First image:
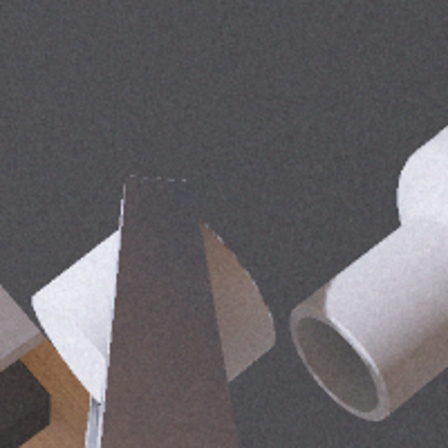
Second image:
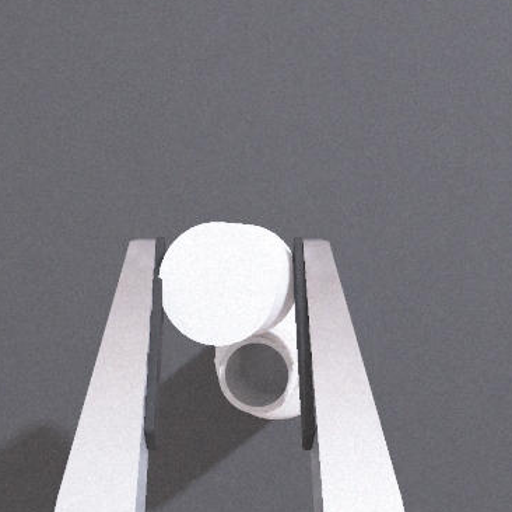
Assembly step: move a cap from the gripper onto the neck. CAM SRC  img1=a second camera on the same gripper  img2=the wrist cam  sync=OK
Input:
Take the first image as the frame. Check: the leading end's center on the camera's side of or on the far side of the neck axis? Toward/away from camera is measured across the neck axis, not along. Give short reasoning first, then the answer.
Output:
The first image: leading end at [215, 273], neck at [336, 364]
The second image: leading end at [245, 280], neck at [256, 374]
Let g be the gap along the axis, d the offset away from the first image's camera, and s the offset downward in the first image
s ≈ -12.3 mm
In the first image it looks 3.2 mm out along the axis: 0.92 g + 0.39 d + 0.02 s = 3.2
In the second image it looks -11.3 mm across the axis (down is positive): -0.9 d + 0.43 s = -11.3
Solving: g = 0.9 mm, d = 6.7 mm
So: far side
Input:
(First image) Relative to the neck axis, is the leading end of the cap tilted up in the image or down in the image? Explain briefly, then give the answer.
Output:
Leading end at [215, 273]
10 mm back along its center line: [126, 343]
If it were straight, that would be at [125, 338]
The difference has a component of 3.7 px down in the image
At about 11.83 px/mm, that's 3.7 / 11.83 = 0.3 mm
Its rear end leans asin(0.3 / 10) = 2° that way, so its leading end points up in the image
So: up
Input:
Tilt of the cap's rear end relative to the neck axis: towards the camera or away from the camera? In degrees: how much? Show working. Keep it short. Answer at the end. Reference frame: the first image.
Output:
If it were straight, the cap would be seen about 68° from end-on
It's seen about 74° from end-on
Its rear end leans 74 - 68 = 6° away from the camera, so its leading end points towards the camera
So: away, 6 degrees
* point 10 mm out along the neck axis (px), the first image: [245, 437]
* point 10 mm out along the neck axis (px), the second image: [244, 385]
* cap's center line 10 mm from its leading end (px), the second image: [224, 282]
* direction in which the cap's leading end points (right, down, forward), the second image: [0.29, -0.04, 0.96]
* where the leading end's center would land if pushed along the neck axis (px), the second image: [246, 279]
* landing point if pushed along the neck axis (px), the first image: [222, 267]
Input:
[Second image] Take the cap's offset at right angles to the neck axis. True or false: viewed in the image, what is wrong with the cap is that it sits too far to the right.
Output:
False
